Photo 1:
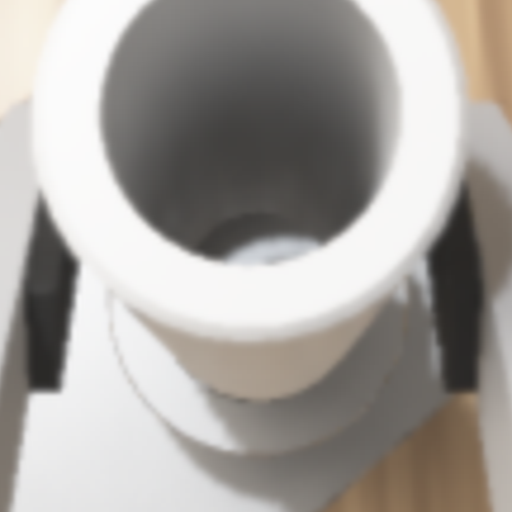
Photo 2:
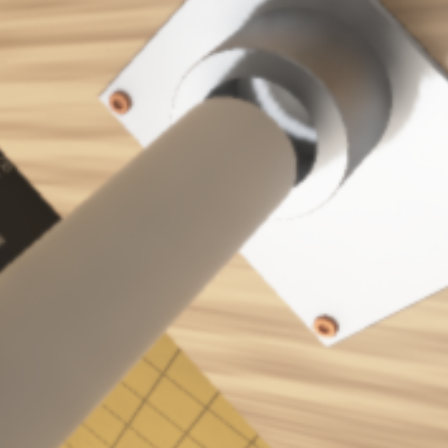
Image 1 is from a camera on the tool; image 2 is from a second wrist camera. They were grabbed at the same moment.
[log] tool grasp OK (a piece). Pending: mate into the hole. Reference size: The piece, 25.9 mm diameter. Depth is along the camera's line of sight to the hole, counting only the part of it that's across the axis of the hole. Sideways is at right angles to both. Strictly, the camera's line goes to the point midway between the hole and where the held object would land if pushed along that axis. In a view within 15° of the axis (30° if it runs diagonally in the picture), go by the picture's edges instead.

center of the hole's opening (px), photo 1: (258, 293)
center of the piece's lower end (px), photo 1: (258, 287)
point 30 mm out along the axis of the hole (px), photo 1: (258, 271)
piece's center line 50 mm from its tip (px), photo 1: (256, 244)
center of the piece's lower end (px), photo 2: (233, 157)
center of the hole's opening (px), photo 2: (254, 137)
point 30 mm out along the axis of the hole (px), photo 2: (179, 209)
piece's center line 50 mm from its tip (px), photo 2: (93, 294)
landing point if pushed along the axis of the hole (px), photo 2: (254, 137)
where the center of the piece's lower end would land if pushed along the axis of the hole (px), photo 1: (258, 293)
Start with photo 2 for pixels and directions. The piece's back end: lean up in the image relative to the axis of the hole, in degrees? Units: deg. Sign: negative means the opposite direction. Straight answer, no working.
0
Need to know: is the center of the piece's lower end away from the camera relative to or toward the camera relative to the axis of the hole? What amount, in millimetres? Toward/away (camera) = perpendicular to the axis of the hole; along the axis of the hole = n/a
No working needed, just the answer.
0.0 mm
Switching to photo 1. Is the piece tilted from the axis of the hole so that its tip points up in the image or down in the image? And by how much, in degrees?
0°
